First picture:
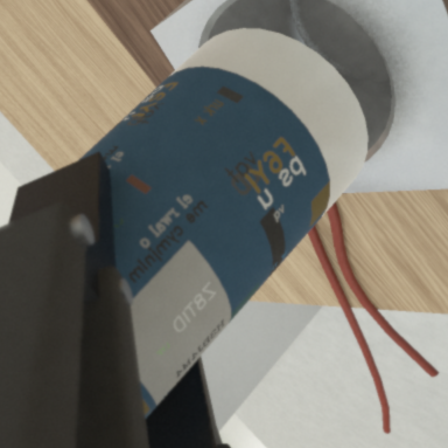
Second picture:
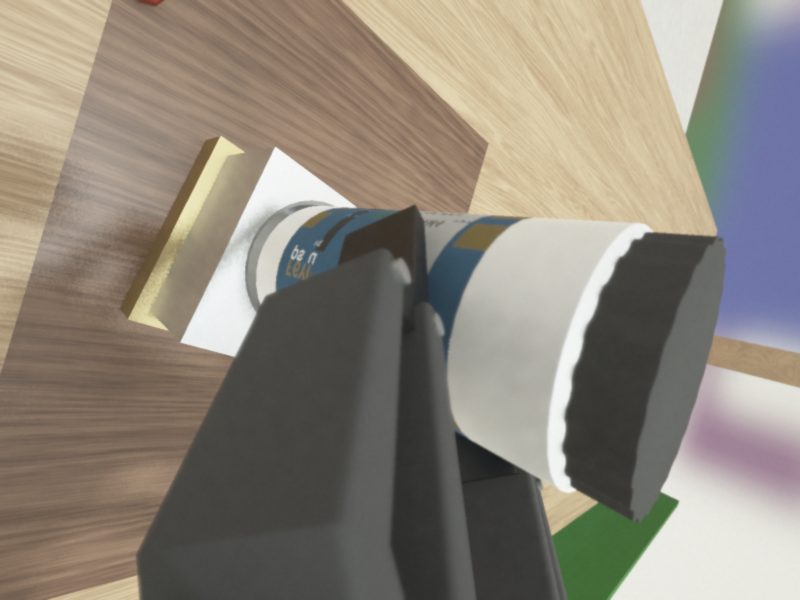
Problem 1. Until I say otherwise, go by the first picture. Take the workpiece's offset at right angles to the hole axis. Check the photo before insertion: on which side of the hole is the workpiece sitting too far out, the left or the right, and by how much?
The right, 3 mm
